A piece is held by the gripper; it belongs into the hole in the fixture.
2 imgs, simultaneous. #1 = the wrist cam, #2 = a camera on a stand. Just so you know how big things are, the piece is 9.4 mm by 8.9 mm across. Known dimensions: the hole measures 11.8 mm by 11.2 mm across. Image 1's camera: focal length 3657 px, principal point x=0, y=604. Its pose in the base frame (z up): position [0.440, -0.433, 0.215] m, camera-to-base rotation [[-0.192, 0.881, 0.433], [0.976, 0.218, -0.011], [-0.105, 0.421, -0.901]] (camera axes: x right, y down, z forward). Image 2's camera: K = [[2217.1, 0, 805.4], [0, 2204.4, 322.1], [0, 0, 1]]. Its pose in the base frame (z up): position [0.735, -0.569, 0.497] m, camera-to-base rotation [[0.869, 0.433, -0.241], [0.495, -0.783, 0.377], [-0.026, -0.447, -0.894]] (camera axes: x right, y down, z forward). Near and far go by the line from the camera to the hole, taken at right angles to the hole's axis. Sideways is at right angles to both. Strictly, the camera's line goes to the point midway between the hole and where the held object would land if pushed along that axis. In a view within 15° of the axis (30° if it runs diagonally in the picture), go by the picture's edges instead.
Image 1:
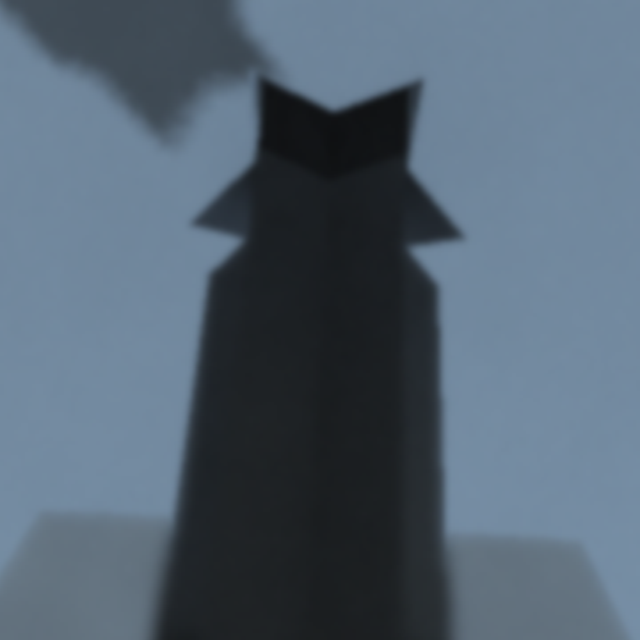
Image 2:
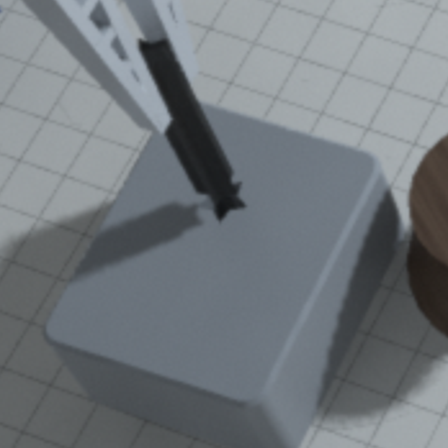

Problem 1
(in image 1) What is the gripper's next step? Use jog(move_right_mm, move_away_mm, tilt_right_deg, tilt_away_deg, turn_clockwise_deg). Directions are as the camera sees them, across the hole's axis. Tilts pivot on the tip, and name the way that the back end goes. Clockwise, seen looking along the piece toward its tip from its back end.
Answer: jog(0.0, -0.5, 0, 0, 0)

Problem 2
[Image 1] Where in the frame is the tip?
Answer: x=325, y=244

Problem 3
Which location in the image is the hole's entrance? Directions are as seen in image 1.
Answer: x=329, y=188

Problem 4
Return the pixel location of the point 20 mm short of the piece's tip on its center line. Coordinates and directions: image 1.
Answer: x=314, y=430

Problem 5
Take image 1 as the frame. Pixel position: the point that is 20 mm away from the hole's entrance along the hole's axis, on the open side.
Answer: x=317, y=359

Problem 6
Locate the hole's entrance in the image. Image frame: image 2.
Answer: x=223, y=199

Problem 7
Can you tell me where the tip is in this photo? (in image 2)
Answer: x=218, y=187

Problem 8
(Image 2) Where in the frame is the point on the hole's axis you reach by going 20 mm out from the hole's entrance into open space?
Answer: x=199, y=154

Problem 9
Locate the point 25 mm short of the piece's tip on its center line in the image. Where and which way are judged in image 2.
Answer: x=187, y=128

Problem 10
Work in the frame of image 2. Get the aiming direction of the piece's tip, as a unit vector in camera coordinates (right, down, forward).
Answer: [0.02, 0.45, 0.89]

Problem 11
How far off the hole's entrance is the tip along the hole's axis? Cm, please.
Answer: 0.6 cm

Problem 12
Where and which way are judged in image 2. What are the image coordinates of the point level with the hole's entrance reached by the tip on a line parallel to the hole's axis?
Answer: x=225, y=200

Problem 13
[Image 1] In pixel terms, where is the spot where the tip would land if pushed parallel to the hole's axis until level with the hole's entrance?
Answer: x=329, y=199

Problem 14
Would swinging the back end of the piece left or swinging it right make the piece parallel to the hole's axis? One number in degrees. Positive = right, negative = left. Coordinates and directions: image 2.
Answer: 0
